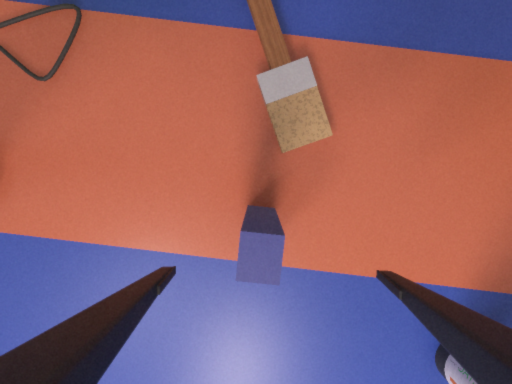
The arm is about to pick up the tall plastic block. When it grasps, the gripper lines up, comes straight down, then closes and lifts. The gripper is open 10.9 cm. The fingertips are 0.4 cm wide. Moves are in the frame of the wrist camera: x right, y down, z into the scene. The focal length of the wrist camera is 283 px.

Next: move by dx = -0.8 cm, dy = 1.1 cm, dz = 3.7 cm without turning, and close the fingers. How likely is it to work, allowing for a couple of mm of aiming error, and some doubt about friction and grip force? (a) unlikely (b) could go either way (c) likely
a

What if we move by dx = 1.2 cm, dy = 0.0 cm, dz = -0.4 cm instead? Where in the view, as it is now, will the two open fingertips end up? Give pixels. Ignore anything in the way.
(195, 271) and (401, 275)

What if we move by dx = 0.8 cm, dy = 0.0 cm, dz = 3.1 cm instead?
(201, 256) and (368, 259)

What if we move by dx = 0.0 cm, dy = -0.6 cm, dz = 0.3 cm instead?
(177, 257) and (373, 261)

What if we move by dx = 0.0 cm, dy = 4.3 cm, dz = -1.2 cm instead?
(169, 361) and (386, 365)

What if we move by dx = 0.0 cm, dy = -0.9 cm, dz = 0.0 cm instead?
(176, 252) and (376, 256)

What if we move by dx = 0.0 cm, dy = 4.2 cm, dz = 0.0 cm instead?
(176, 347) and (376, 351)

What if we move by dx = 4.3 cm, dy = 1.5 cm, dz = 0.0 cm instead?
(255, 296) and (456, 300)

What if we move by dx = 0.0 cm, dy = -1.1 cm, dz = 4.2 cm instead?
(193, 237) and (350, 240)
